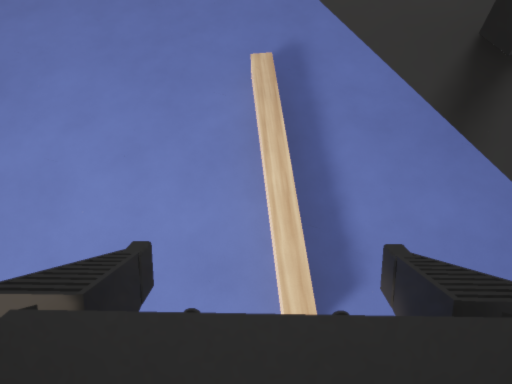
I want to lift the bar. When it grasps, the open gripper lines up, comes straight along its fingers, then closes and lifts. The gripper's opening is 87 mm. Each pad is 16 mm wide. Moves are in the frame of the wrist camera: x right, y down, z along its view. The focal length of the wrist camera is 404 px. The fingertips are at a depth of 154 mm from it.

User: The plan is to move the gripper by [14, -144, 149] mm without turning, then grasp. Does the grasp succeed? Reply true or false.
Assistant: false

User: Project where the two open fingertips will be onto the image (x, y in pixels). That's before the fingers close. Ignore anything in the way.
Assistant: [222, 37] and [338, 37]

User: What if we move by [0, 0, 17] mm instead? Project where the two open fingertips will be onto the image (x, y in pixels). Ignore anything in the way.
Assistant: [163, 256] and [368, 259]

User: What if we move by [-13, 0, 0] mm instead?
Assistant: [118, 264] and [346, 267]

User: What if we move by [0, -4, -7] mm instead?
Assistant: [148, 257] and [387, 261]

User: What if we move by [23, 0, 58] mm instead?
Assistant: [224, 244] and [390, 246]

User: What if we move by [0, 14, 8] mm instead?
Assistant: [158, 295] and [375, 299]

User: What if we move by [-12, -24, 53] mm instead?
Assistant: [156, 199] and [325, 201]

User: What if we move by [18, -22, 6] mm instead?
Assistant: [201, 206] and [422, 208]
